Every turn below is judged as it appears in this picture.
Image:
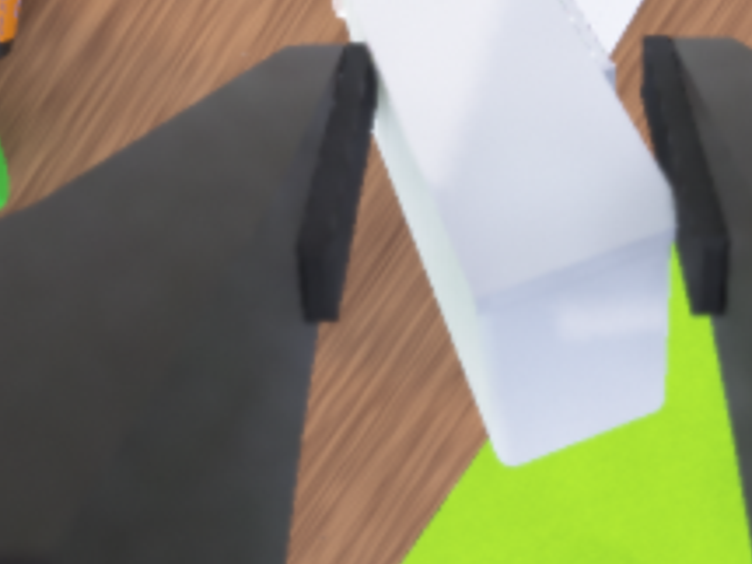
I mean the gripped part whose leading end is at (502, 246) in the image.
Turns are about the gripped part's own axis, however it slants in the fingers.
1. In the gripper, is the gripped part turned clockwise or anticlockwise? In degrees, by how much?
Anticlockwise, 20 degrees
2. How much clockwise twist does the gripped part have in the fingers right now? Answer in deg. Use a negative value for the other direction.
-20
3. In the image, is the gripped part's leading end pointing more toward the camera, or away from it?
Away
